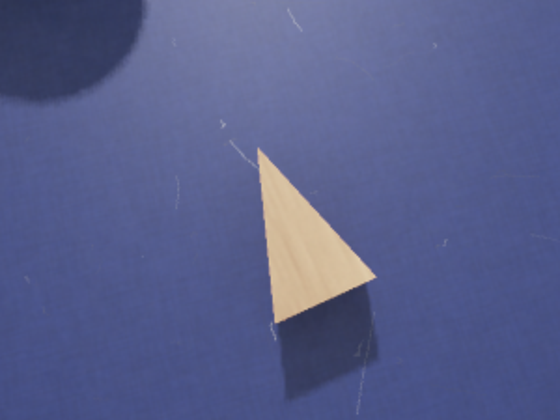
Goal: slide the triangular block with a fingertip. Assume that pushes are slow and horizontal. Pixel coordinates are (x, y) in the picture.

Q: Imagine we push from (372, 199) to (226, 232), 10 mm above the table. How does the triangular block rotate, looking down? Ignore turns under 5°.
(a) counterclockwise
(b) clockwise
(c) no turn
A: a
